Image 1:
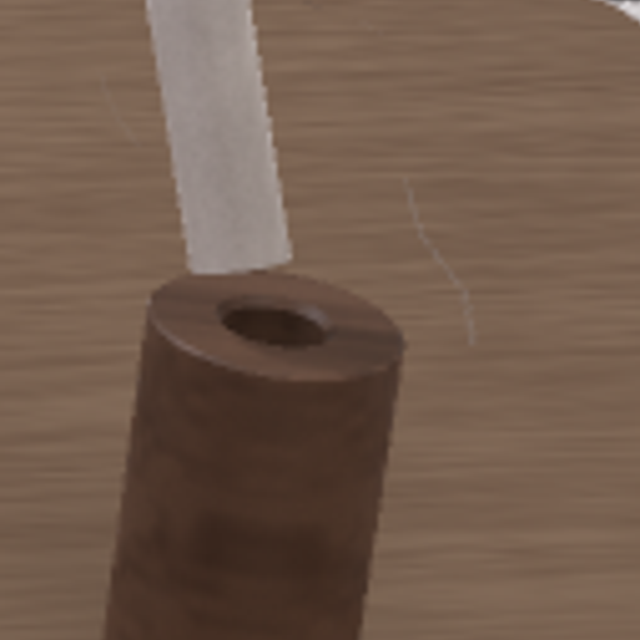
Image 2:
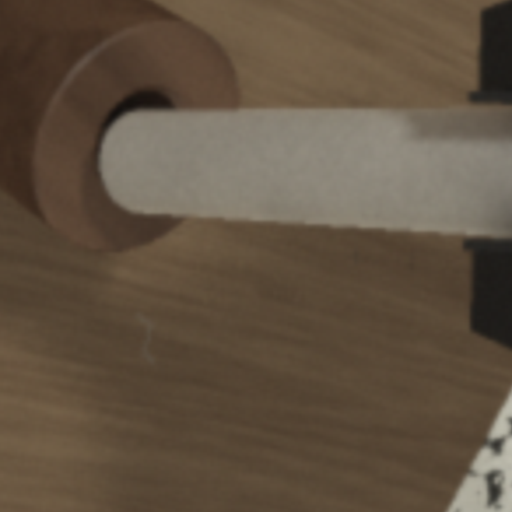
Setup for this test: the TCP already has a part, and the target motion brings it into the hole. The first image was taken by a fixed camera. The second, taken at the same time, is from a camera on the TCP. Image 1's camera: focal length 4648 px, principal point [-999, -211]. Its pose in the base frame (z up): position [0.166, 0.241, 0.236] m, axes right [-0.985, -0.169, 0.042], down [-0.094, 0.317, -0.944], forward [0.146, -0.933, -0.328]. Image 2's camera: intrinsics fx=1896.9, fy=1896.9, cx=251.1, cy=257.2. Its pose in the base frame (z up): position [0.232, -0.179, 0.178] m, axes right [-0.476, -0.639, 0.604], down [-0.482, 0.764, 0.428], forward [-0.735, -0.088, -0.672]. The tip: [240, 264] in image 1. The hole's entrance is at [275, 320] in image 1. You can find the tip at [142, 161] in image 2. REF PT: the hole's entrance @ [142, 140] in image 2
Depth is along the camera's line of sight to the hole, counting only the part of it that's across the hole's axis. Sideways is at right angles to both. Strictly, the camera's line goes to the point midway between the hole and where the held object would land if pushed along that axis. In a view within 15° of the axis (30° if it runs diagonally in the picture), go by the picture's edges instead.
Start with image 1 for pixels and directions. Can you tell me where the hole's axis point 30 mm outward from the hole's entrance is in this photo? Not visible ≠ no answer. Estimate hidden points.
[315, 41]
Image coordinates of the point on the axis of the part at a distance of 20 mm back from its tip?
[208, 64]
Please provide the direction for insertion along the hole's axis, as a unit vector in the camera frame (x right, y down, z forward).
[-0.04, 0.94, 0.33]
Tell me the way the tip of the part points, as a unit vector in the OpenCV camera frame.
[0.16, 0.99, 0.00]
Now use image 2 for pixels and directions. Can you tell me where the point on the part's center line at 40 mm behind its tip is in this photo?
[432, 169]
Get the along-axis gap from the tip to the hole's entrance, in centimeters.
0.7 cm
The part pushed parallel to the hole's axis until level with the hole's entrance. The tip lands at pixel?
[104, 134]
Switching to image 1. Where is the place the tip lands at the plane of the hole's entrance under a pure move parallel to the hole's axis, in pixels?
[232, 325]
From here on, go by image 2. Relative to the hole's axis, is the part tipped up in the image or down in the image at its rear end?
up
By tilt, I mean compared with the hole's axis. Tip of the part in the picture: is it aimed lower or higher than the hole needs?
lower
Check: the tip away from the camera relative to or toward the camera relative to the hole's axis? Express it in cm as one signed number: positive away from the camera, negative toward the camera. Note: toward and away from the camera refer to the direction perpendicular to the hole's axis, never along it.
-0.5
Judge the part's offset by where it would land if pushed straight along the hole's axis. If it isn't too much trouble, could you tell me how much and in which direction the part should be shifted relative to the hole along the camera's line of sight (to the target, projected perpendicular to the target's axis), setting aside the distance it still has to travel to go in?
5 mm away from the camera
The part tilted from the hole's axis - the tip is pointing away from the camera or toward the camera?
away
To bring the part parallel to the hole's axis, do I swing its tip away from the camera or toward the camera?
toward
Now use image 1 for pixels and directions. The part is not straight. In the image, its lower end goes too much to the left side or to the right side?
right
